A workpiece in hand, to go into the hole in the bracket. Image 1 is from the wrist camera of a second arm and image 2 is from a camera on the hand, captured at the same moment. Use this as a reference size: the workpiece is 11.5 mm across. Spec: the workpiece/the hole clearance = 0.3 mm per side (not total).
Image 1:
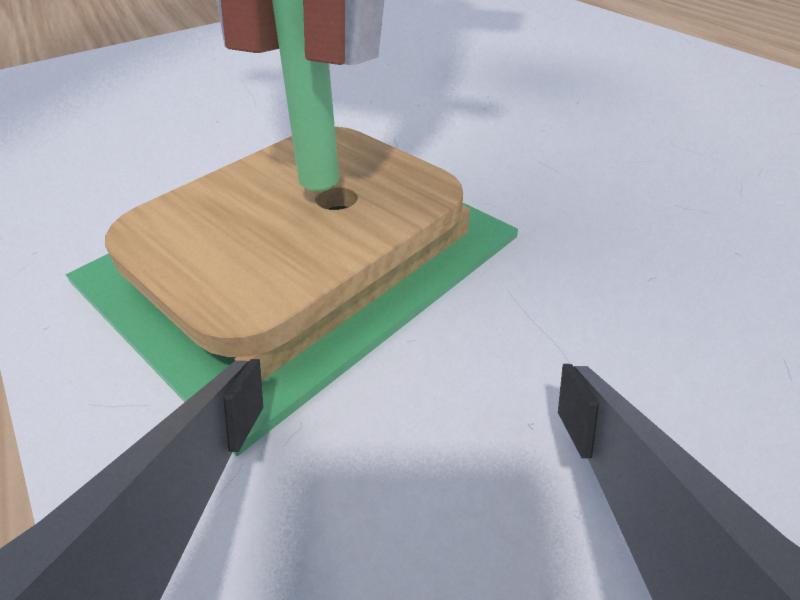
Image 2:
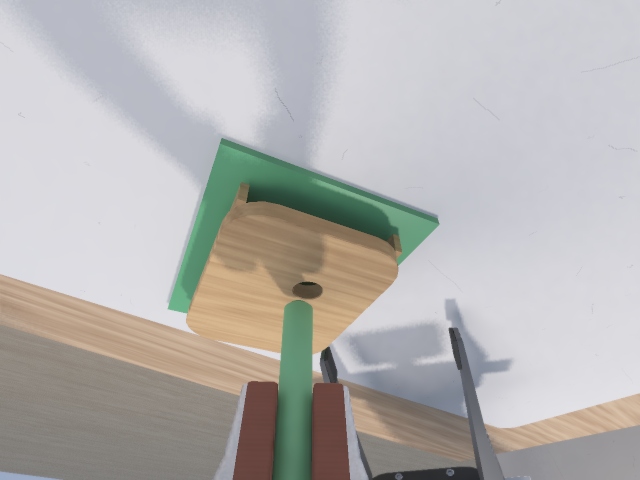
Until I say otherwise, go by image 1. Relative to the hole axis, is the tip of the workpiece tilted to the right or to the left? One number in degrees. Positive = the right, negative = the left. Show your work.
Tip at (319, 184)
30 mm back along its center line: (306, 76)
If it were straight, that would be at (304, 78)
The difference has a component of 2.5 px to the right
At about 4.08 px/mm, that's 2.5 / 4.08 = 0.6 mm
Its back end leans asin(0.6 / 30) = 1° that way, so its tip points to the left
So: -1

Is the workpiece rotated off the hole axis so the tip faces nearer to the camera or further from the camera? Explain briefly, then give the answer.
If it were straight, the workpiece would be seen about 59° from end-on
It's seen about 60° from end-on
Its back end leans 60 - 59 = 1° further from the camera, so its tip points nearer to the camera
So: nearer

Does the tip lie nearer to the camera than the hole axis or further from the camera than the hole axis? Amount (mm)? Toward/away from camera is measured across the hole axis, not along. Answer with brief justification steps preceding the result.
Image 1: tip at (319, 184), hole at (336, 197)
Image 2: tip at (298, 305), hole at (307, 290)
Let g be the gap along the axis, d the offset away from image 1's camera, and s the offset to the right in image 1
s ≈ -4.4 mm
In image 1 it looks 4.2 mm out along the axis: 0.84 g + 0.54 d + 0.01 s = 4.2
In image 2 it looks 6.0 mm out along the axis: 0.82 g - 0.49 d - 0.28 s = 6.0
Solving: g = 5.4 mm, d = -0.6 mm
So: nearer, 0.6 mm
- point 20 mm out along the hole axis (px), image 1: (329, 133)
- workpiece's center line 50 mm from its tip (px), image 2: (293, 441)
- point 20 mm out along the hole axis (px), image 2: (306, 335)
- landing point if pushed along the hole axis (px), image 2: (299, 294)
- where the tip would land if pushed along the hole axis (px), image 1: (321, 200)
